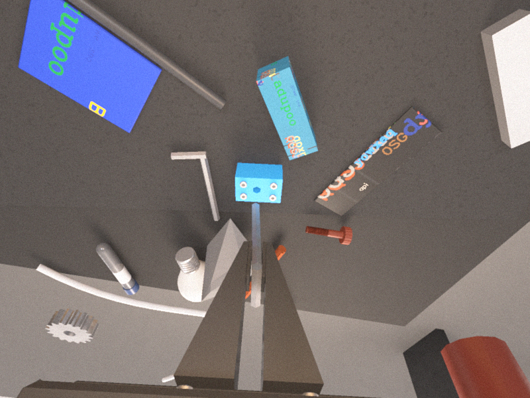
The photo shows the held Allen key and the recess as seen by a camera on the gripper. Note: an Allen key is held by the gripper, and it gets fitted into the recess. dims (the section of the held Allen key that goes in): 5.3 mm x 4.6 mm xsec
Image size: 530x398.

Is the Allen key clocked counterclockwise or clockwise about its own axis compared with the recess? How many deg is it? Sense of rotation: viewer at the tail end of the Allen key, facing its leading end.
Unclear from this view: probably between 34° clockwise and 4° counterclockwise. I'd look again from closer, or from another side.
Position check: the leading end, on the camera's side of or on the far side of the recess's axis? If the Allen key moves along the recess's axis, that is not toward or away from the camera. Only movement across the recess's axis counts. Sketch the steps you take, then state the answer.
Leading end at (255, 206), recess at (256, 190)
Gap along the axis ≈ 13.3 mm
Pushed straight in, it lands at (256, 192)
Its miss has a component of 2.9 px away from the camera
Scale that way ≈ 1.16 px/mm
Offset = 2.9 / 1.16 = 2.5 mm
Answer: Far side
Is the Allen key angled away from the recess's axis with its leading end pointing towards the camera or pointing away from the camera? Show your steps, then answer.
If it were straight, the Allen key would be seen about 42° from end-on
It's seen about 30° from end-on
Its tail end leans 42 - 30 = 12° towards the camera, so its leading end points away from the camera
Answer: Away
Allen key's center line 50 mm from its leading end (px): (256, 256)
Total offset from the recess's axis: 2.5 mm
